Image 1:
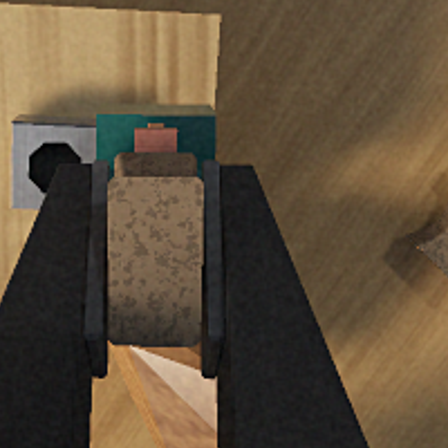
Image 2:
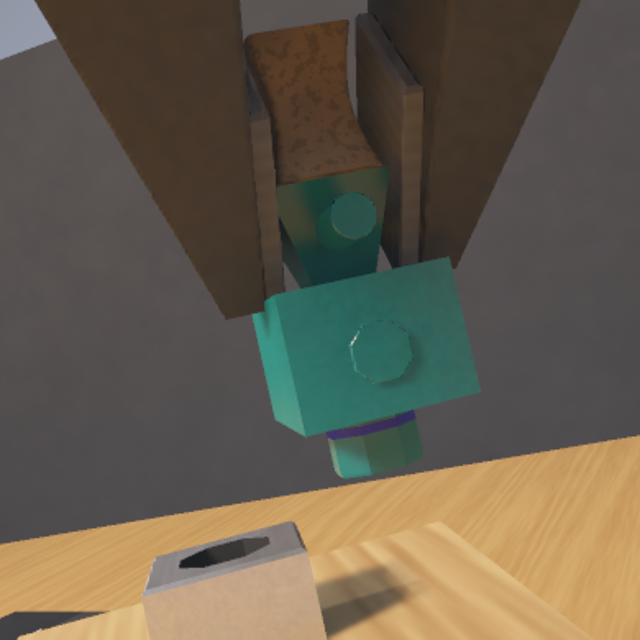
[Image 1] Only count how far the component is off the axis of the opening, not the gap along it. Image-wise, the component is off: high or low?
Low
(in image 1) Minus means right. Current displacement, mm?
-16.0 mm
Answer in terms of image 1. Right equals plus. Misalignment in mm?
16.0 mm
